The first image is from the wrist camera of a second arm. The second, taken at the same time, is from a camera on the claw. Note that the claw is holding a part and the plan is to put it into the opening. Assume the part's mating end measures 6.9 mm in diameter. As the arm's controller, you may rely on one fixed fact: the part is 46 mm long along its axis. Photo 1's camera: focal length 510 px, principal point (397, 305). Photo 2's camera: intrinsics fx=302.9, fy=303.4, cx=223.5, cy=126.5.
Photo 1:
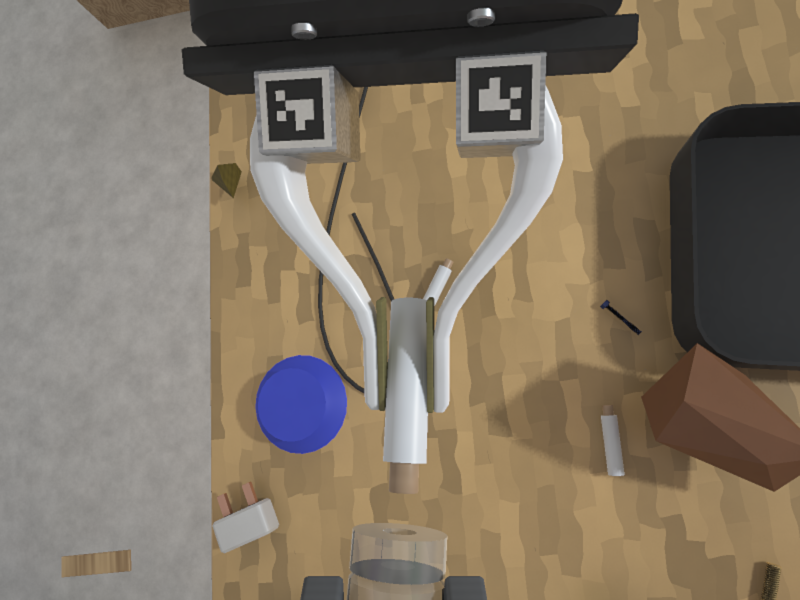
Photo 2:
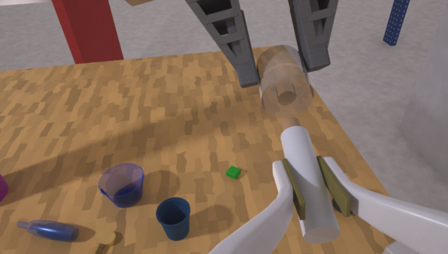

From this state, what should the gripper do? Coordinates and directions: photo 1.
Shift the part 6 mm toward the camera. Then slide it straight in.
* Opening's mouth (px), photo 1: (399, 531)
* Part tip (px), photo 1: (403, 492)
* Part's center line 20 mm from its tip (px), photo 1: (406, 405)
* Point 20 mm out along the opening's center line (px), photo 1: (406, 436)
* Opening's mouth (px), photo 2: (287, 98)
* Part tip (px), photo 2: (290, 123)
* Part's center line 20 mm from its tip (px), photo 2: (302, 163)
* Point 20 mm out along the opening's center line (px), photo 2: (296, 134)
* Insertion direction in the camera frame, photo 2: [0.00, -0.69, 0.72]
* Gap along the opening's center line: 7 mm
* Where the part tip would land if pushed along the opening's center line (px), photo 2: (288, 110)
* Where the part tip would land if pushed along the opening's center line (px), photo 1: (401, 526)
